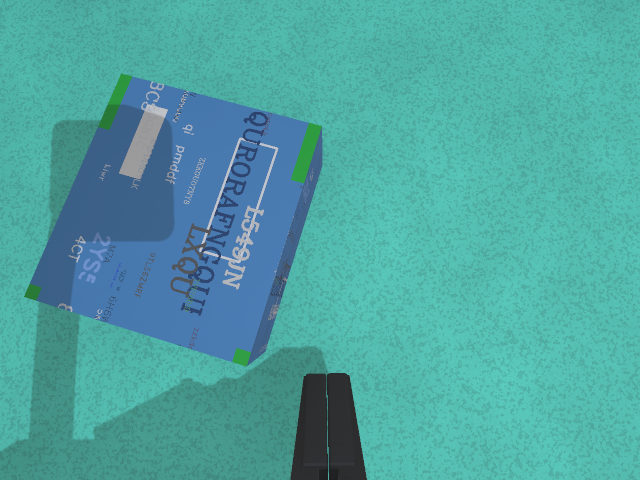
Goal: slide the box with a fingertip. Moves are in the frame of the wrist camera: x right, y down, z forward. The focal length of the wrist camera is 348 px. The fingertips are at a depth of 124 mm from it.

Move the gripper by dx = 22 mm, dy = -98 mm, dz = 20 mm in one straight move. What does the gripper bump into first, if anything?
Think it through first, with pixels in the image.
Path of the gripper's tip: (326, 388) to (379, 132)
Height above the table: 14 mm to 12 mm
Nothing is in the way.
Answer: Nothing

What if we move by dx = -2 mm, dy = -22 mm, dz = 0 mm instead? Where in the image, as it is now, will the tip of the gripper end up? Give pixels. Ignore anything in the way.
(322, 326)

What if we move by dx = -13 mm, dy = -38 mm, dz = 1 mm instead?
(291, 282)
